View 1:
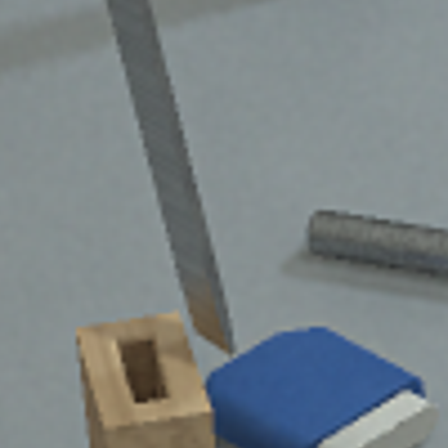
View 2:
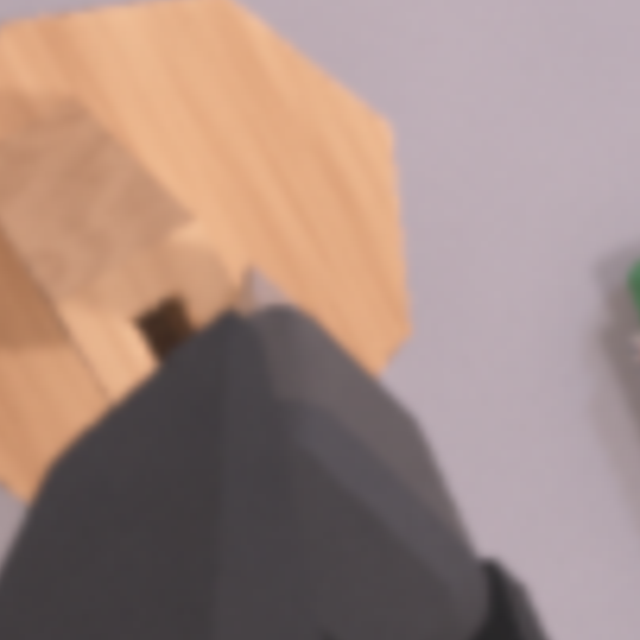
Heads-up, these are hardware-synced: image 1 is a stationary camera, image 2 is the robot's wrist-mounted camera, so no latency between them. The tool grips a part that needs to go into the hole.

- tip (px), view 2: (295, 312)
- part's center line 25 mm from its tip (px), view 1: (176, 188)
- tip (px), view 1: (215, 342)
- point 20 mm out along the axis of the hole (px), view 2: (239, 434)

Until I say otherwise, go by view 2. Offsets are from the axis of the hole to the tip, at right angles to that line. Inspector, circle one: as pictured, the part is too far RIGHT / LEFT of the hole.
Right

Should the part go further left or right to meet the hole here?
left

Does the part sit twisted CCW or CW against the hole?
It sits twisted 16° CCW.

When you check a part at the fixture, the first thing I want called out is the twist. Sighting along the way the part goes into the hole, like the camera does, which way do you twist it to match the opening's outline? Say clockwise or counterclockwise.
clockwise
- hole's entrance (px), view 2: (195, 378)
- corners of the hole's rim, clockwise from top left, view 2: (131, 323), (177, 295), (258, 432), (213, 460)
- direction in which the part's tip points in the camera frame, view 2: [-0.03, -0.17, 0.98]
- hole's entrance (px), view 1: (142, 368)
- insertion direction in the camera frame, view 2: [-0.25, -0.30, 0.92]
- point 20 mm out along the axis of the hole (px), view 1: (130, 256)

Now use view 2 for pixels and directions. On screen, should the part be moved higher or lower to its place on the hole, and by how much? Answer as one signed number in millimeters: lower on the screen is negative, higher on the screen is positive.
-6.4 mm
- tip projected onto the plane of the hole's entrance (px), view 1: (216, 352)
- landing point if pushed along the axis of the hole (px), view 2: (291, 307)

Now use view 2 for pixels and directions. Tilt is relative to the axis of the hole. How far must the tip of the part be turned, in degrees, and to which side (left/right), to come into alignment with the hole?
12 degrees, left

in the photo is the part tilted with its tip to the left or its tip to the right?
right
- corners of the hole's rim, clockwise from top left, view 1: (116, 341), (150, 336), (169, 396), (134, 402)

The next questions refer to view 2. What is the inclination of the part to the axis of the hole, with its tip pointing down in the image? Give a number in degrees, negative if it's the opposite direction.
8

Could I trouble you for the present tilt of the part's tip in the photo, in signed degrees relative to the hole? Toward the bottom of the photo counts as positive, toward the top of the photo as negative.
+8°

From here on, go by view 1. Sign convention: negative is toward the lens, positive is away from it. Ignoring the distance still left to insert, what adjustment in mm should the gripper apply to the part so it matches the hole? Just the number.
-2.5

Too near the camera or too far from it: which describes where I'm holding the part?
Too far from it.
